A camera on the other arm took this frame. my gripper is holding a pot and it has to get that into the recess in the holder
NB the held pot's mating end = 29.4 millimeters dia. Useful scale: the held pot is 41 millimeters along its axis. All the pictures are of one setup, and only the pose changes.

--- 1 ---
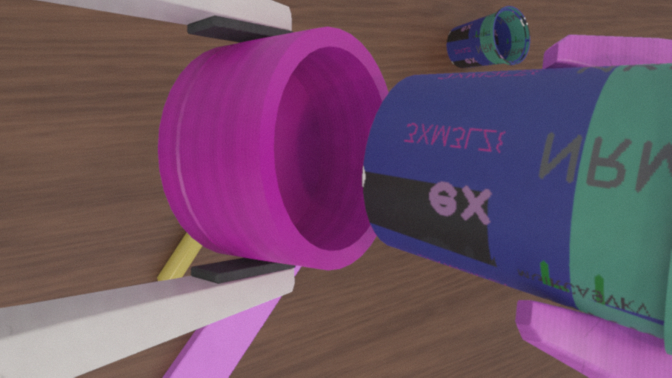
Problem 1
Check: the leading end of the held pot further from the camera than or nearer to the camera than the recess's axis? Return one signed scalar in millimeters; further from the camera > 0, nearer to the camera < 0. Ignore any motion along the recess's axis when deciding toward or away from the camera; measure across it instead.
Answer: 6.8
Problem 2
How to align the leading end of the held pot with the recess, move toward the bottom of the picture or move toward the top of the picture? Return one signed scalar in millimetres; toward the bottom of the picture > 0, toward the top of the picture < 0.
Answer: -2.4
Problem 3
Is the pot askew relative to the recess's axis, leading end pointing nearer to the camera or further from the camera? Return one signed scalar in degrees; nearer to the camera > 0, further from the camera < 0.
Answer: -3

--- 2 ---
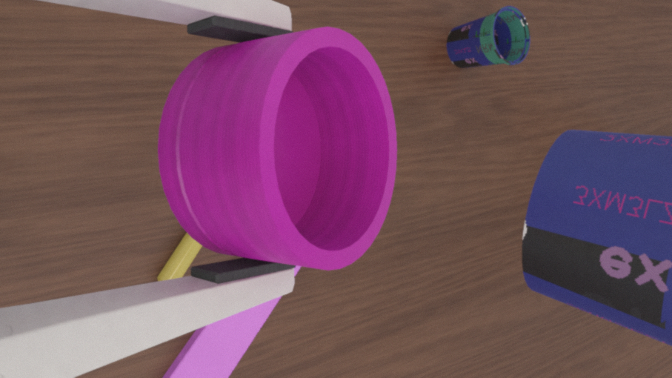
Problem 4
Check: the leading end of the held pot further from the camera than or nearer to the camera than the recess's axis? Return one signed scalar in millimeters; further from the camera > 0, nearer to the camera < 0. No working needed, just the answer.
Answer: 27.4
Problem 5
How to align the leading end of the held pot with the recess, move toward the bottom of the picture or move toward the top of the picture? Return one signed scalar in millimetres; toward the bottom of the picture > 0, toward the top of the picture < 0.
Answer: -10.0
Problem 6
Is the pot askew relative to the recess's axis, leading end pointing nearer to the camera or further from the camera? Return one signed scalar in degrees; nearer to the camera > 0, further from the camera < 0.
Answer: -4

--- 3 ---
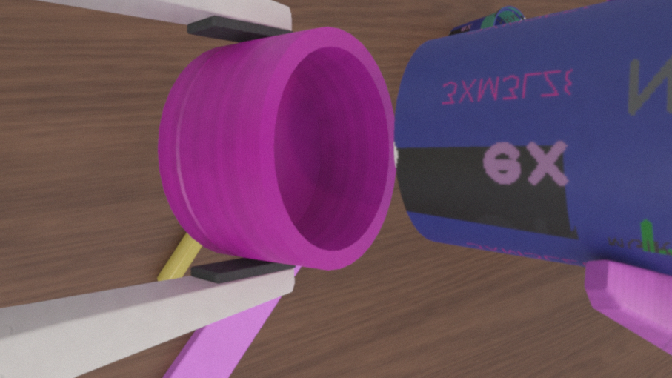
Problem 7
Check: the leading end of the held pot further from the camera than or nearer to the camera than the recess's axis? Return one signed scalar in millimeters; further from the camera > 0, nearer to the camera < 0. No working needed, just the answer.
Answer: -2.1
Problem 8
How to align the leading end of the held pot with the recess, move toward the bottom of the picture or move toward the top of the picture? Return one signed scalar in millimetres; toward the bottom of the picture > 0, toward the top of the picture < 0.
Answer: 0.9
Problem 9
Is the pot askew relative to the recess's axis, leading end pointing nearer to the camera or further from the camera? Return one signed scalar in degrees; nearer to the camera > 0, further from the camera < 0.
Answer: 0
